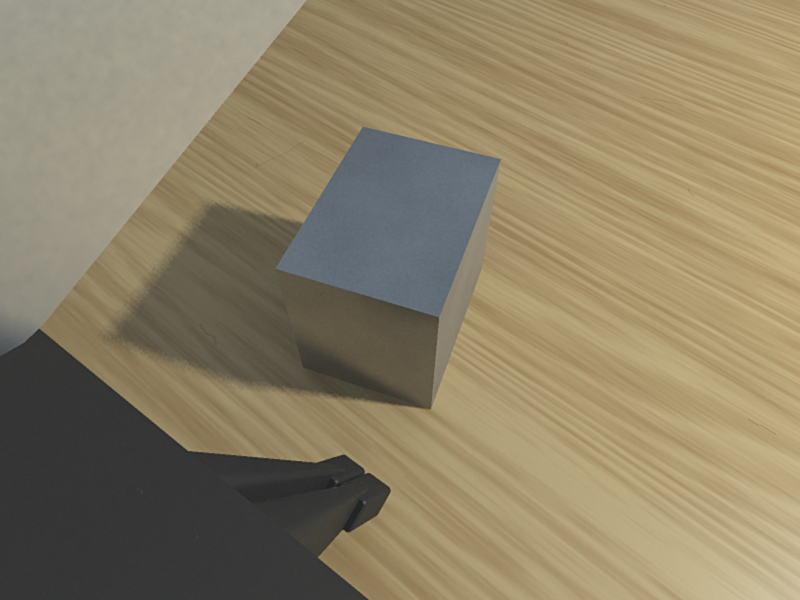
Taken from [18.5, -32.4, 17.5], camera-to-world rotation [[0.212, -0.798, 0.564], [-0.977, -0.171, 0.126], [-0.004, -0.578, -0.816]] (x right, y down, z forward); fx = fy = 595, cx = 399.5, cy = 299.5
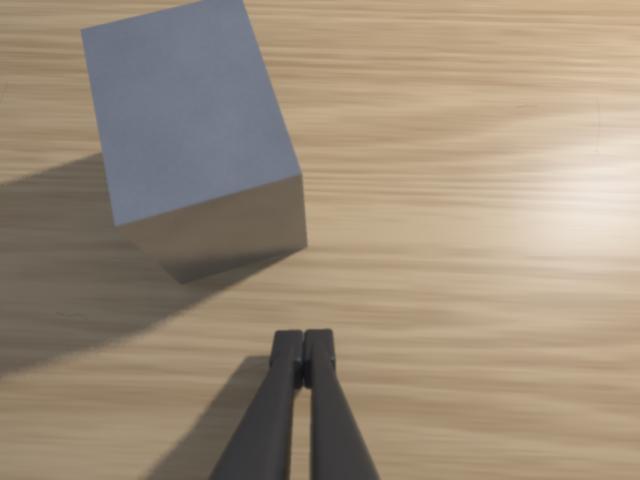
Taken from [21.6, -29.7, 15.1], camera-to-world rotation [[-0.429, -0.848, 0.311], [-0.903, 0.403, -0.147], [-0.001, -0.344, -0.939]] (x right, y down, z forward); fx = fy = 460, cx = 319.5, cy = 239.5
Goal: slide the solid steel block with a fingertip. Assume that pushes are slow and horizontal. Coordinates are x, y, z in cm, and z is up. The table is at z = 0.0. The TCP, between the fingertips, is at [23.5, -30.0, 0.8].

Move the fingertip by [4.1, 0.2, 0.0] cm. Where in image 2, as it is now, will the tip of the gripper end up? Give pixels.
[248, 232]

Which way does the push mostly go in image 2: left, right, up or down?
up

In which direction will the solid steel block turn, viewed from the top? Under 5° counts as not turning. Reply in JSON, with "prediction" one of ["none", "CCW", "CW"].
{"prediction": "none"}

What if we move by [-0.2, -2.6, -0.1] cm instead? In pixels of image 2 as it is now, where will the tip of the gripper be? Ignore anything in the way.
[381, 311]
